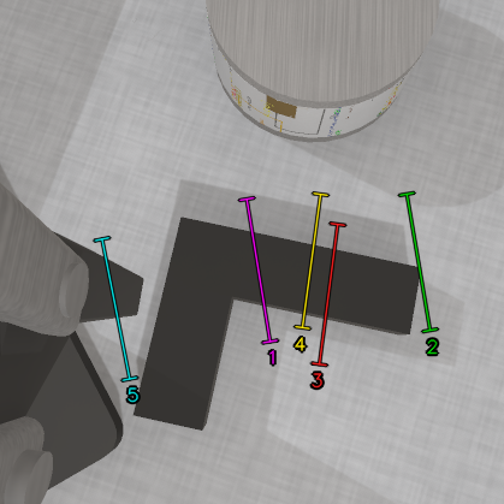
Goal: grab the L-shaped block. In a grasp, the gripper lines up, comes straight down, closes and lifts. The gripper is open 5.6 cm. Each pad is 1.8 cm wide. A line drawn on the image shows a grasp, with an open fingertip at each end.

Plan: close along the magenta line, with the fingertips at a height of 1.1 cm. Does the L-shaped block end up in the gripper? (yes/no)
yes
